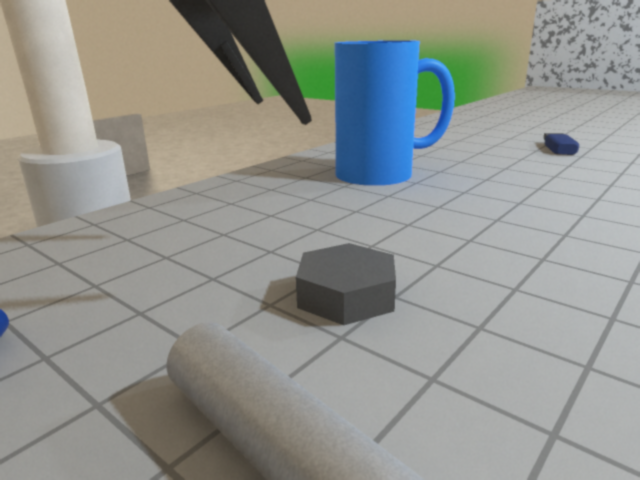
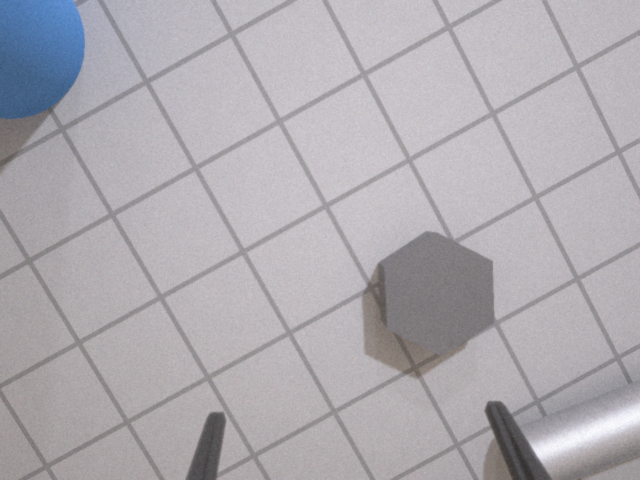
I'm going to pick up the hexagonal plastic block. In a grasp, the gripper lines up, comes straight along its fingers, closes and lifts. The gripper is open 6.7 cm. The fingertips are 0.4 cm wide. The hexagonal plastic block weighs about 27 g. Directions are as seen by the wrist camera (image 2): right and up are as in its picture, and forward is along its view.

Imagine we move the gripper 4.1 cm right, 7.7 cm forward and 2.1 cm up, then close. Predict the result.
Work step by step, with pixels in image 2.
Open fingertips: (357, 293) and (507, 288)
Their height above the table: 0.8 cm
Way in: clear.
The fingers overlap it by 1.2 cm from their tips.
Width at the pads: 4.5 cm
Once gripped, the pads press on it head-on.
Weight: about 27 g
Center of mass: (433, 291)
The pads can hold that.
Answer: It's held firmly, and lifts cleanly.

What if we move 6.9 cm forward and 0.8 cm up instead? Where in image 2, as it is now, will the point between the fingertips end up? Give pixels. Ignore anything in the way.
(341, 325)

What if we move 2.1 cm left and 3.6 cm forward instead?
(285, 367)

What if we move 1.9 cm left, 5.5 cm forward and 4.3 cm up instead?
(295, 241)

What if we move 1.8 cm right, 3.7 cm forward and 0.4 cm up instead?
(398, 356)

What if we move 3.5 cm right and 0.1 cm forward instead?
(488, 408)
